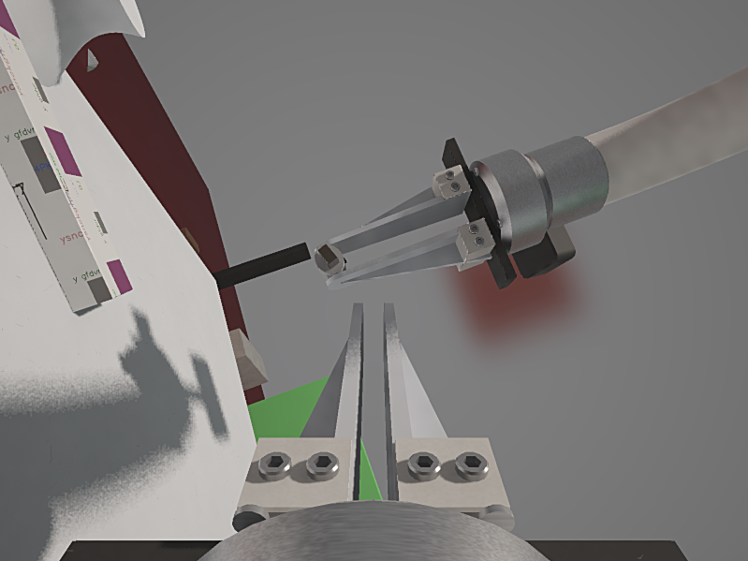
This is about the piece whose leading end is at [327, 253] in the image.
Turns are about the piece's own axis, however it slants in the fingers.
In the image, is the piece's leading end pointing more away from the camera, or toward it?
toward
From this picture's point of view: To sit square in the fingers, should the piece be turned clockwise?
yes
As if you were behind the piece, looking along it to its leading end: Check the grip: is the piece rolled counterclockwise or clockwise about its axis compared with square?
clockwise
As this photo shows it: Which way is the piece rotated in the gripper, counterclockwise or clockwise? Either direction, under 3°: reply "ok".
counterclockwise
